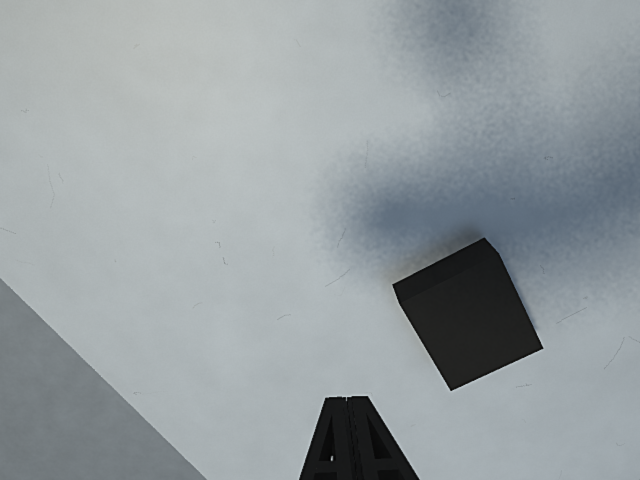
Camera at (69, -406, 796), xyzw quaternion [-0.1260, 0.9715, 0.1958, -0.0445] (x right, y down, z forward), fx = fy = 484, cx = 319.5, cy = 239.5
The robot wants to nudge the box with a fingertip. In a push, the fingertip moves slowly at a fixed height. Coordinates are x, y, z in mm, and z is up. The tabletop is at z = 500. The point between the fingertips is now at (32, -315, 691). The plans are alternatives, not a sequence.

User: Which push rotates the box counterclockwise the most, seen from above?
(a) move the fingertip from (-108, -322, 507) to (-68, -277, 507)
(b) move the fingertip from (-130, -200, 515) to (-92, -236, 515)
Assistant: (a)
